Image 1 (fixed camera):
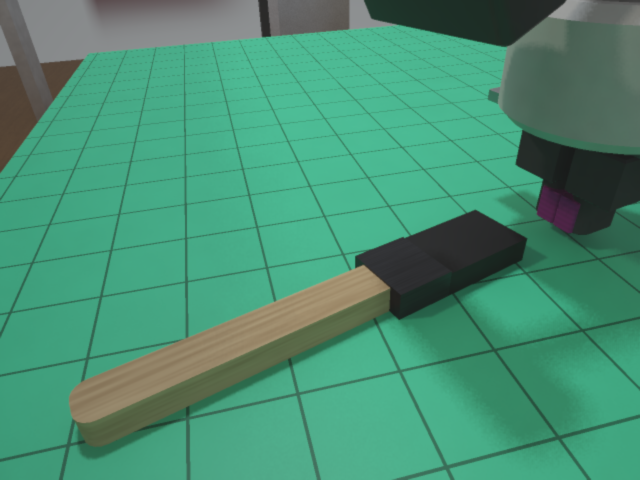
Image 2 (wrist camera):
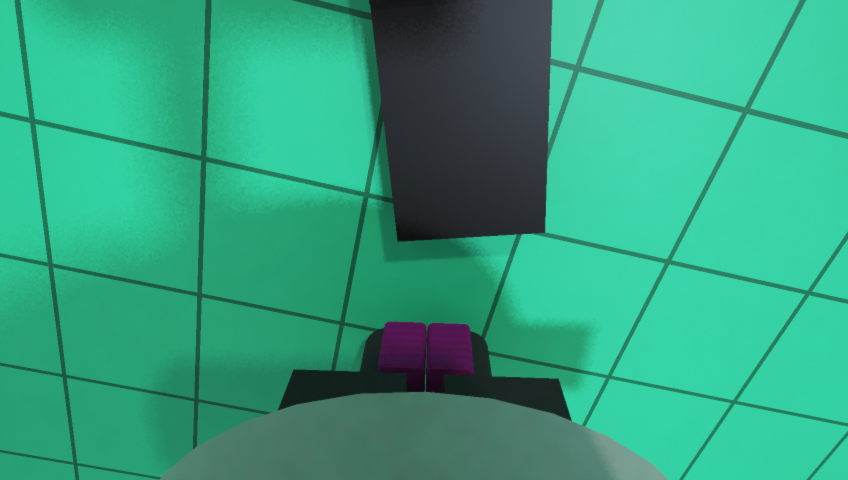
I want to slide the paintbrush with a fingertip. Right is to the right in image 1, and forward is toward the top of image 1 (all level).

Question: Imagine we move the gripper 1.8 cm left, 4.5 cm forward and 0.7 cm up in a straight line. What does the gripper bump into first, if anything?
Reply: Nothing
